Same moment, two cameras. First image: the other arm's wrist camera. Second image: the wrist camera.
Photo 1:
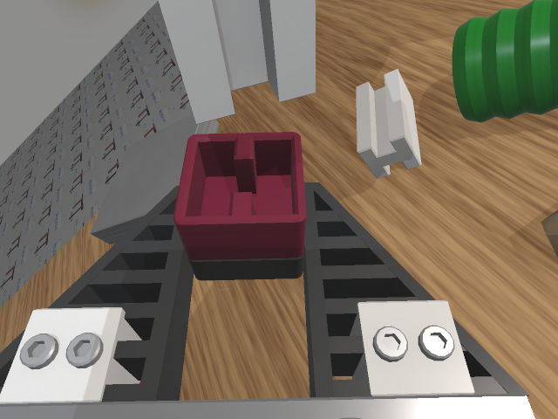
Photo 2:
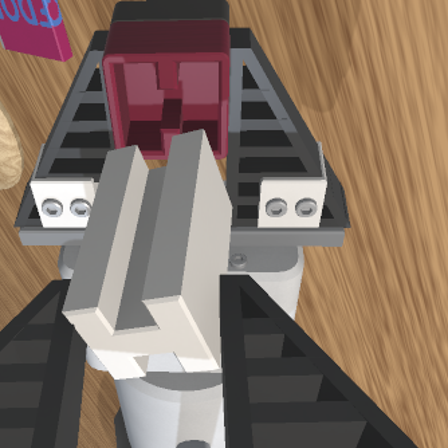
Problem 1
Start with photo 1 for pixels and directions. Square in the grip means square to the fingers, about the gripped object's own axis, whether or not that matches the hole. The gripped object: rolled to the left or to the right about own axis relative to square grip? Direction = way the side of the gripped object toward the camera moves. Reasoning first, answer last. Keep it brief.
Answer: Across its leading end, its midline runs from [190, 90] to [292, 64]
Square in the fingers, that would run from [189, 81] to [295, 73]
So it's rolled about 17° to the right
=> Right
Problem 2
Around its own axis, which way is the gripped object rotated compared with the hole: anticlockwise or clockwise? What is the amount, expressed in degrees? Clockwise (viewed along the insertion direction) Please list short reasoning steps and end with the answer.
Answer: Across its leading end, its midline runs from [190, 90] to [292, 64]
Matched to the hole, that would run from [189, 81] to [295, 73]
So it's rolled about 17° anticlockwise
=> 17 degrees anticlockwise
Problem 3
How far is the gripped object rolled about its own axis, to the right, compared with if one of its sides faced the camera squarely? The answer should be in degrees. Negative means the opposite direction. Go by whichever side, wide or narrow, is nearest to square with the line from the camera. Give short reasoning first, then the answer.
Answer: Across its leading end, its midline runs from [190, 90] to [292, 64]
Square to the camera, that would run from [189, 86] to [294, 69]
So it's rolled about 9° to the right
=> 9
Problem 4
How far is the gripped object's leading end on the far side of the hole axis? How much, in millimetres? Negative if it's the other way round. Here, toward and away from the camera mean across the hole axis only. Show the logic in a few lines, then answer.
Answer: Photo 1: leading end at [242, 77], hole at [242, 172]
Photo 2: leading end at [172, 178], hole at [168, 111]
Let g be the gap along the axis, d the offset away from photo 1's camera, and s the offset to the right in photo 1
s ≈ 2.2 mm
In photo 1 it looks 15.9 mm out along the axis: 0.69 g + 0.72 d - 0.01 s = 15.9
In photo 2 it looks 12.3 mm out along the axis: 0.56 g - 0.8 d - 0.22 s = 12.3
Solving: g = 23.0 mm, d = 0.1 mm
=> 0.1
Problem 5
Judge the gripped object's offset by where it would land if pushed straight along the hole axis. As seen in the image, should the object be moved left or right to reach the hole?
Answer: Left
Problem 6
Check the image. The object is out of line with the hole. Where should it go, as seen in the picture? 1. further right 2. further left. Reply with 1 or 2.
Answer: 2
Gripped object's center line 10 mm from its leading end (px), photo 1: [232, 18]
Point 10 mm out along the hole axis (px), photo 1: [237, 137]
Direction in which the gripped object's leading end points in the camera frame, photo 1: [0.08, 0.61, 0.79]
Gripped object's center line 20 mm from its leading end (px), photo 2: [159, 252]
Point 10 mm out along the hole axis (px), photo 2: [165, 139]
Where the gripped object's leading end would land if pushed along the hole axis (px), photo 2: [178, 110]
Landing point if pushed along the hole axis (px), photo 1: [252, 171]
